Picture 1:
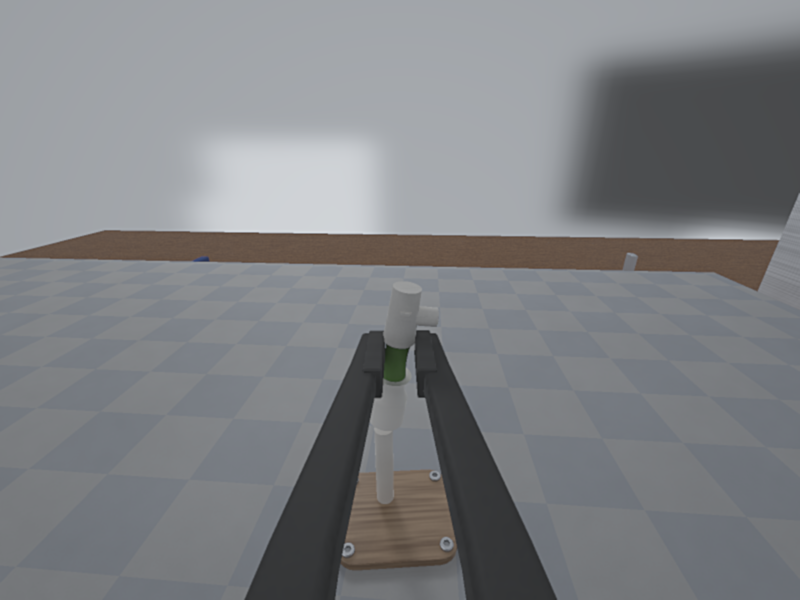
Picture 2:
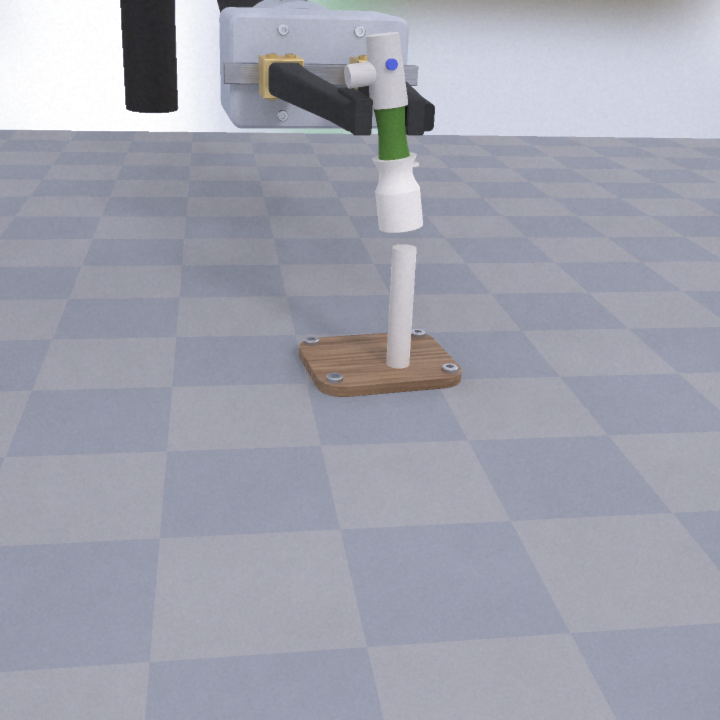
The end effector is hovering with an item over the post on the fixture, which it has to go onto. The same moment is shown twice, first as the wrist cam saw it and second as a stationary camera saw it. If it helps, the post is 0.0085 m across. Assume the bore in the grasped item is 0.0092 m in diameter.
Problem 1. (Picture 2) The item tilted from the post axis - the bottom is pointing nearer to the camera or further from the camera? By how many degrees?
0 deg

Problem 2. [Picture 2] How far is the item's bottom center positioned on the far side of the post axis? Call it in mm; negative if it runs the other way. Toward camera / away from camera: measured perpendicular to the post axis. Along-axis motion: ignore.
1

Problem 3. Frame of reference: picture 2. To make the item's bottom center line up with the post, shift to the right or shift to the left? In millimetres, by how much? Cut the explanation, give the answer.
2 mm right

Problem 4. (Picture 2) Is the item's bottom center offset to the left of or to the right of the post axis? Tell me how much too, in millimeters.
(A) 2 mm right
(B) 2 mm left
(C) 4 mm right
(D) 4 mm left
B

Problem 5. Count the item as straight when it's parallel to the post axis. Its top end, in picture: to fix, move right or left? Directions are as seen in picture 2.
right

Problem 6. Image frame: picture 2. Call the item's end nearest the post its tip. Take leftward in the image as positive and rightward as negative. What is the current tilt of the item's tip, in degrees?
-9°

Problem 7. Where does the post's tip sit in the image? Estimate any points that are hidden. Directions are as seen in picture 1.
(383, 428)

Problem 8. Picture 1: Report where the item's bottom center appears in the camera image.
(385, 418)

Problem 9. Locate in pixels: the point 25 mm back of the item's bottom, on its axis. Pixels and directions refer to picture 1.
(393, 372)

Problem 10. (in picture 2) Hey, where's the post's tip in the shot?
(404, 247)

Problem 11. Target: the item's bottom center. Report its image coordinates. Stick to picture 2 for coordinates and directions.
(401, 227)

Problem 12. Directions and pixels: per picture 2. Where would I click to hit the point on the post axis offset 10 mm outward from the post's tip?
(406, 219)

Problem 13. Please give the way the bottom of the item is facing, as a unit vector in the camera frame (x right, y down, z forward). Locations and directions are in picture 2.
[0.11, 0.92, 0.38]

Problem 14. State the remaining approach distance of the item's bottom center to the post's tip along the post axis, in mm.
7 mm

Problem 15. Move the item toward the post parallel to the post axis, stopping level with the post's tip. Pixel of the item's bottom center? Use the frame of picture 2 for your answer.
(400, 246)

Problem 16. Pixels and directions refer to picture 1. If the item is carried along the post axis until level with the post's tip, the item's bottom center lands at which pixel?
(386, 430)
